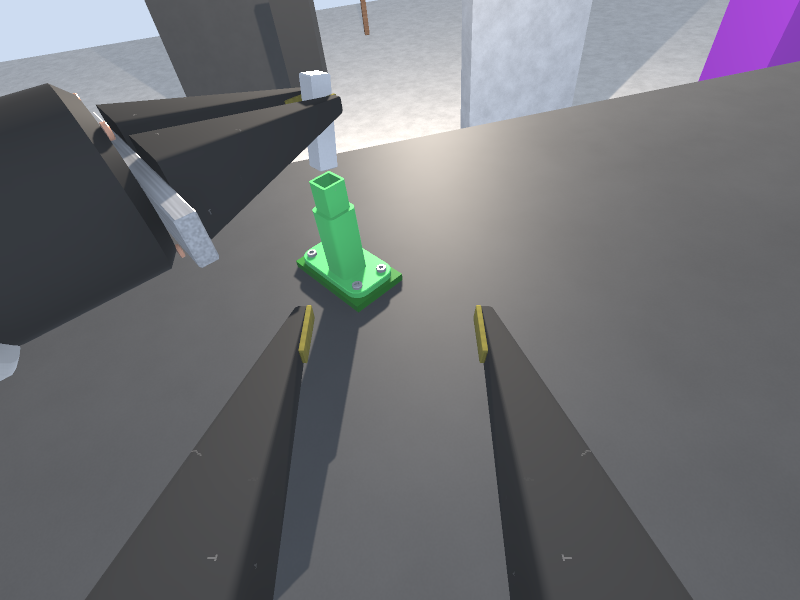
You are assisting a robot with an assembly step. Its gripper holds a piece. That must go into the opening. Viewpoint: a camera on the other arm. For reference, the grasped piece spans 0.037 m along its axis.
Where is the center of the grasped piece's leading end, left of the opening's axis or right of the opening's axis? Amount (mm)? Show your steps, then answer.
Lower end at (323, 167), opening at (326, 180)
Gap along the axis ≈ 6.4 mm
Pushed straight in, it lands at (326, 180)
Its miss has a component of 0.3 px right
Scale that way ≈ 2.24 px/mm
Offset = 0.3 / 2.24 = 0.1 mm
Final answer: 0.1 mm right
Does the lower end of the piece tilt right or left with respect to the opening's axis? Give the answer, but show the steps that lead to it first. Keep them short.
Lower end at (323, 167)
30 mm back along its center line: (316, 92)
If it were straight, that would be at (306, 96)
The difference has a component of 10.2 px right
At about 2.58 px/mm, that's 10.2 / 2.58 = 4.0 mm
Its tail end leans asin(4.0 / 30) = 8° that way, so its lower end points left
Final answer: left
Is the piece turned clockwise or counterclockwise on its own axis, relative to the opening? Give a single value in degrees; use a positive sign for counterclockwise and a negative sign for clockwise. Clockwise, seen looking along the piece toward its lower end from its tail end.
-3
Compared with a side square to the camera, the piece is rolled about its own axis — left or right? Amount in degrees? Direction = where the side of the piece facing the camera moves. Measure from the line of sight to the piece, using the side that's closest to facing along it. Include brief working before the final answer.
Across its lower end, its midline runs from (316, 169) to (331, 165)
Square to the camera, that would run from (314, 167) to (332, 166)
So it's rolled about 31° right
Final answer: 31° right
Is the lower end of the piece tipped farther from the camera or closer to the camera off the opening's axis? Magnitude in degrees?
7° closer
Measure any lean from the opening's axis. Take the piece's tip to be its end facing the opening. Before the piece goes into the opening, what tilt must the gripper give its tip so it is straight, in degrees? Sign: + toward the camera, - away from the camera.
-7°
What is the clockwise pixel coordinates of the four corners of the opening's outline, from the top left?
(312, 181), (328, 172), (341, 179), (324, 188)
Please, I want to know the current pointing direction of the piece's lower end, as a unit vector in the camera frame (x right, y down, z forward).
[-0.01, 0.79, 0.61]
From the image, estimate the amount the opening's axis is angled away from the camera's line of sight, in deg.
61
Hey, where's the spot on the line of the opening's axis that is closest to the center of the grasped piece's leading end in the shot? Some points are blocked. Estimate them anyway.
(323, 167)
